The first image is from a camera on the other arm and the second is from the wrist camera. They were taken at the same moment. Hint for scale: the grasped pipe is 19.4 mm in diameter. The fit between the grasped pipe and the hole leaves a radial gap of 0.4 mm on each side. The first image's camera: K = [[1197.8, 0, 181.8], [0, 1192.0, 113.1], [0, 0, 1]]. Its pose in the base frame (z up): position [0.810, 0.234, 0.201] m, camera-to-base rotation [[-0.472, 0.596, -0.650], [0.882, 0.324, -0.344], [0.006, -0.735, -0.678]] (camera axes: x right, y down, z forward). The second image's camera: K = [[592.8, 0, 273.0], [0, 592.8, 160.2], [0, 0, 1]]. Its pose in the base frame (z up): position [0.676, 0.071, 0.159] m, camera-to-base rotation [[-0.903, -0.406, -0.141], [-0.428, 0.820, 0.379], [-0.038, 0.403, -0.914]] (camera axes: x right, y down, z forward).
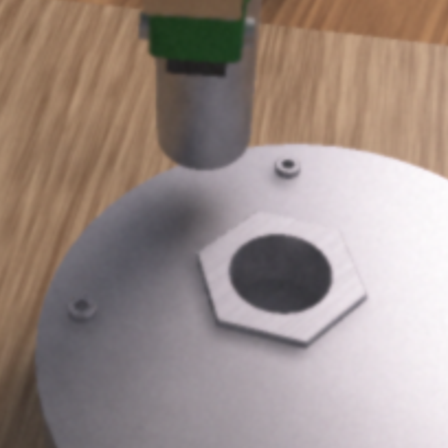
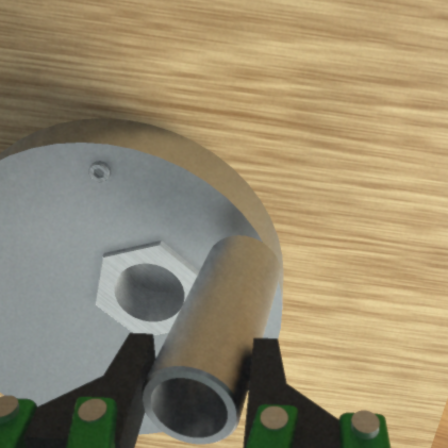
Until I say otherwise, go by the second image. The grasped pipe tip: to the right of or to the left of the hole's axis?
right
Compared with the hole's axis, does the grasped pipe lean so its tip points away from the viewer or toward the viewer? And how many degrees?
toward, 2°
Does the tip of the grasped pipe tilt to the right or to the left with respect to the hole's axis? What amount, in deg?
right, 7°
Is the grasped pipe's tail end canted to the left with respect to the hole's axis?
yes
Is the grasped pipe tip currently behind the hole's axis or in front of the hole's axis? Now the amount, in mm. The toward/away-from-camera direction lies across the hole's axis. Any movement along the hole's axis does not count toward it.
in front, 23.1 mm
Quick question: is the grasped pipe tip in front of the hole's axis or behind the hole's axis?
in front
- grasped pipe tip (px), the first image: (203, 133)
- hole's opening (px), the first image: (280, 272)
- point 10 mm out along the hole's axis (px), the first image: (284, 238)
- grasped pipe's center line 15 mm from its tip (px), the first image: (205, 85)
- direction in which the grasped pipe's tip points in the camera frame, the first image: [-0.01, 0.64, 0.77]
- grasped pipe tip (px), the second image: (243, 267)
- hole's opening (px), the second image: (149, 293)
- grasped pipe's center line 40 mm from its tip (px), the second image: (199, 382)
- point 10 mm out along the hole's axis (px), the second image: (140, 315)
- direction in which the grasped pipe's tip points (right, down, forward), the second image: [0.17, -0.40, 0.90]
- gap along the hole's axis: 10.0 mm
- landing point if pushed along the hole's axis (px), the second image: (246, 247)
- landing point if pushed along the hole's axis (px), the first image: (202, 167)
